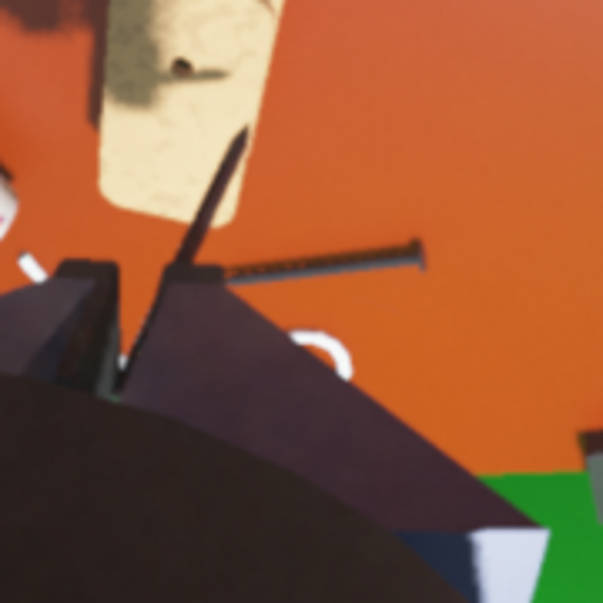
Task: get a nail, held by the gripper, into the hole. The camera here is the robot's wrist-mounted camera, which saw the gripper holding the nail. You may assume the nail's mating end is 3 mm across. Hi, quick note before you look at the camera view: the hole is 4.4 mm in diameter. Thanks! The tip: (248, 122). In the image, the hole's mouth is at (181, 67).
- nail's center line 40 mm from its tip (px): (150, 332)
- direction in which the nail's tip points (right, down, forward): [0.34, -0.81, 0.47]
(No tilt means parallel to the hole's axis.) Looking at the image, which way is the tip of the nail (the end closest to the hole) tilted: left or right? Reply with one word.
right
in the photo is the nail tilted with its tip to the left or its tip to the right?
right
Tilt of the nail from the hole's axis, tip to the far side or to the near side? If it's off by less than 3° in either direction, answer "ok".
near side
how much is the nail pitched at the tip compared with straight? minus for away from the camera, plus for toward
+10°
